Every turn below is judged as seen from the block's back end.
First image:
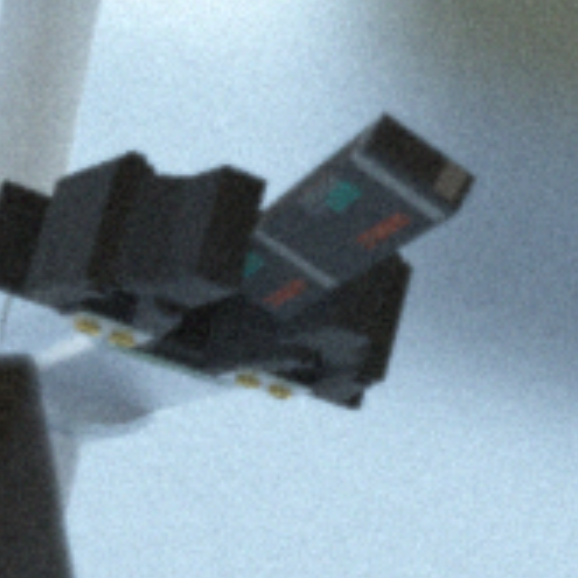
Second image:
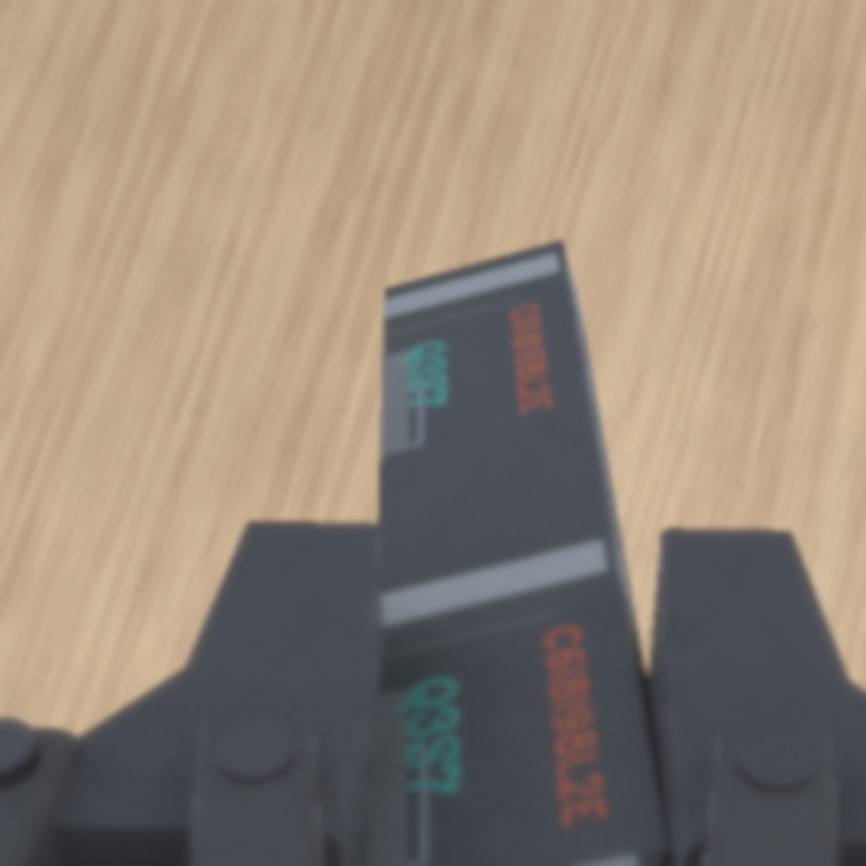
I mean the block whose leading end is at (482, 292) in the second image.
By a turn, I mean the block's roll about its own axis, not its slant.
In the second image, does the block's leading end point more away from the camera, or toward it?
away
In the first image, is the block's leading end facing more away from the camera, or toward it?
toward
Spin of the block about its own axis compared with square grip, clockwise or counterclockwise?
counterclockwise
